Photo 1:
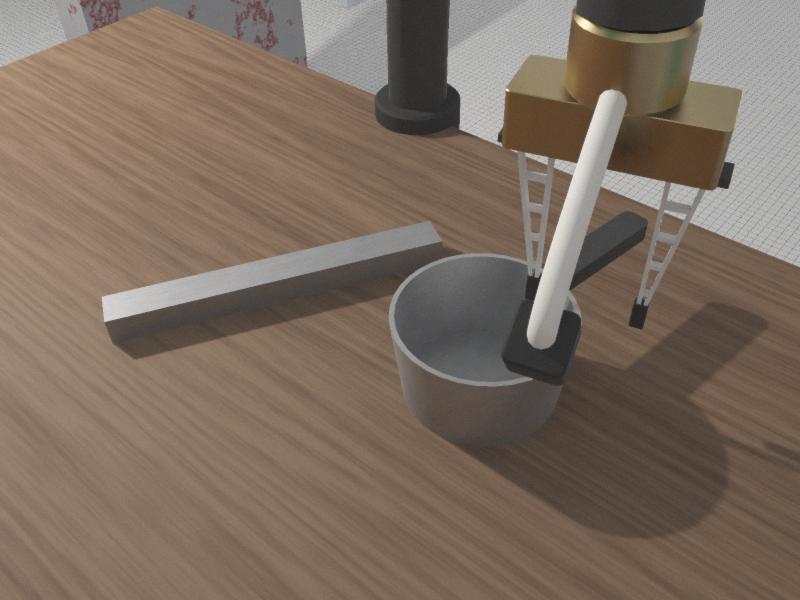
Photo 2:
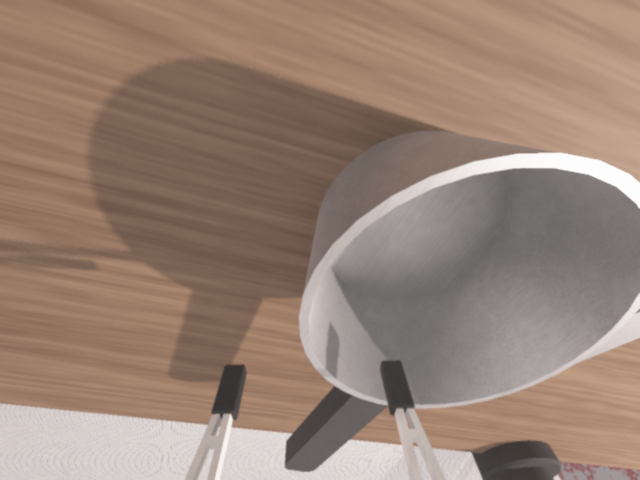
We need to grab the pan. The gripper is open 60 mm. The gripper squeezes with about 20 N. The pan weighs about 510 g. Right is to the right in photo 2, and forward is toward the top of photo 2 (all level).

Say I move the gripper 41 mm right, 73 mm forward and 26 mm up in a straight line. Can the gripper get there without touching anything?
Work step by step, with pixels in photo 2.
Path of the gripper's tip: (313, 366) to (490, 276)
Height above the table: 62 mm to 88 mm
Nothing is in the way.
Answer: Yes.
